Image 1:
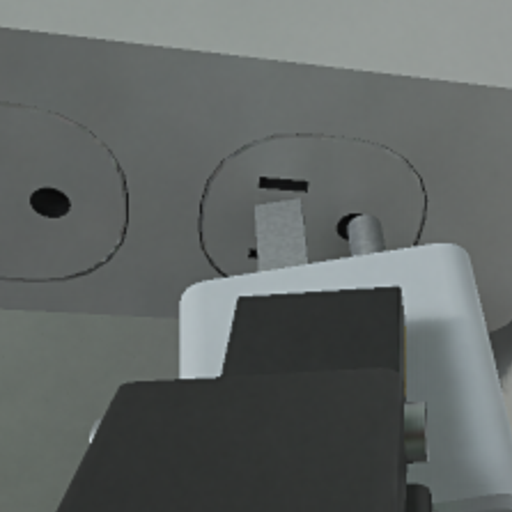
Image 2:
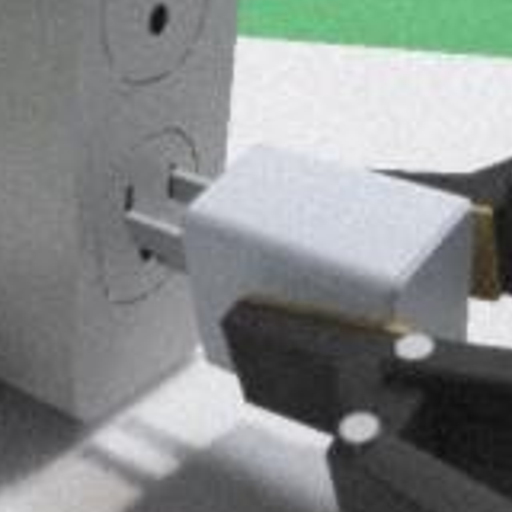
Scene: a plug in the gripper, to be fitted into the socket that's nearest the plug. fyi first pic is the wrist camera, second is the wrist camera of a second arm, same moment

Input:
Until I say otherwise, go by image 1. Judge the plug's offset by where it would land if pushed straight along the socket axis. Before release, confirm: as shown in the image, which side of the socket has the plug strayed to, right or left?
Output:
Right
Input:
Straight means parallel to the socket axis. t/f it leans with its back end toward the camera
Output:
false
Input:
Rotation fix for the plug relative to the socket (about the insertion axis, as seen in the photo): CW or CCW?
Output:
CW
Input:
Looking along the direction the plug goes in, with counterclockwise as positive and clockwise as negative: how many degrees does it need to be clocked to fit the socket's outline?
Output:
-19°
